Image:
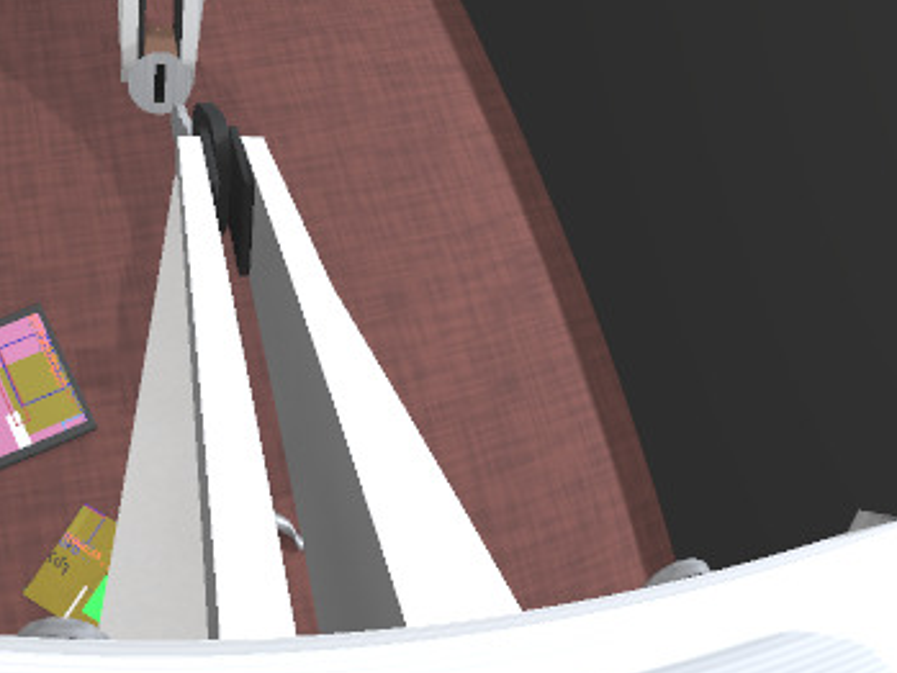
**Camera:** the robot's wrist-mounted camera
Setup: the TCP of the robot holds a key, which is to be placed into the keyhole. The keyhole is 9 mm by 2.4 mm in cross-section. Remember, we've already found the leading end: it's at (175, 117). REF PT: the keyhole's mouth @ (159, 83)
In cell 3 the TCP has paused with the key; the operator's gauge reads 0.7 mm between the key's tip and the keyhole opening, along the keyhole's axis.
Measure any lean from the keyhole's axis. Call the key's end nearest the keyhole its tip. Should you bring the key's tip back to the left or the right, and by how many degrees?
The right, 8°
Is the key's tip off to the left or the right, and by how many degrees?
The left, 8°
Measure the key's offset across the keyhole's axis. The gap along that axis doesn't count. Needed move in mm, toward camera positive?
8 mm
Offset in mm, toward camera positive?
-8 mm
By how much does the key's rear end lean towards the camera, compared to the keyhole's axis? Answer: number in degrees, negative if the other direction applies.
1
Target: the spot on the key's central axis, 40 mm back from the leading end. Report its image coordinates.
(211, 171)
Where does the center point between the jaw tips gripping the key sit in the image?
(216, 167)
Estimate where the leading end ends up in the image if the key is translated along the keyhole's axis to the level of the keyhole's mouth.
(175, 116)
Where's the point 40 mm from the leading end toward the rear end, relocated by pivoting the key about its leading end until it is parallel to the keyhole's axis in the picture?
(182, 178)
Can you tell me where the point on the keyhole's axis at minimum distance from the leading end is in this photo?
(159, 84)
